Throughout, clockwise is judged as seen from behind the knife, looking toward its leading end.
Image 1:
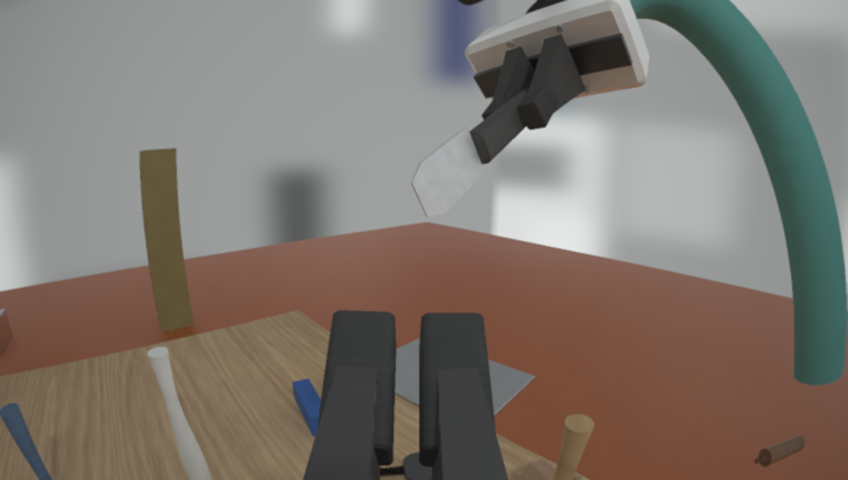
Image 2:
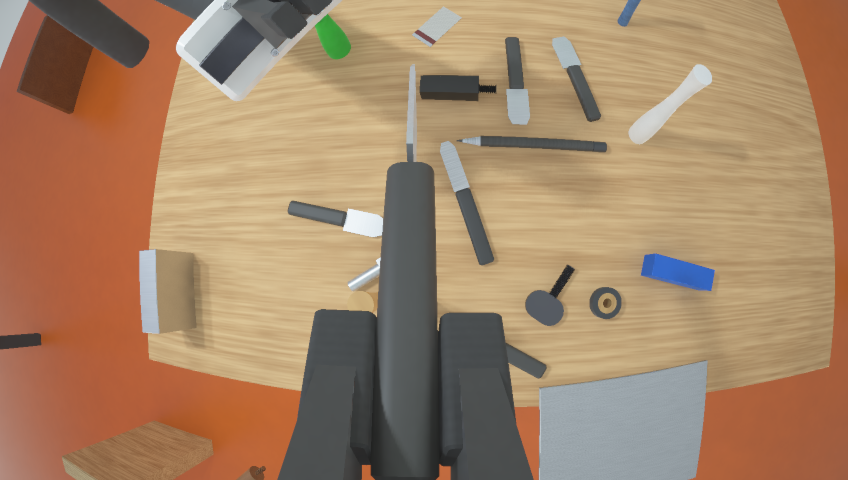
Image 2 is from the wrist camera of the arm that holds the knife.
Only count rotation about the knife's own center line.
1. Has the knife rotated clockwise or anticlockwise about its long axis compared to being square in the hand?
Anticlockwise
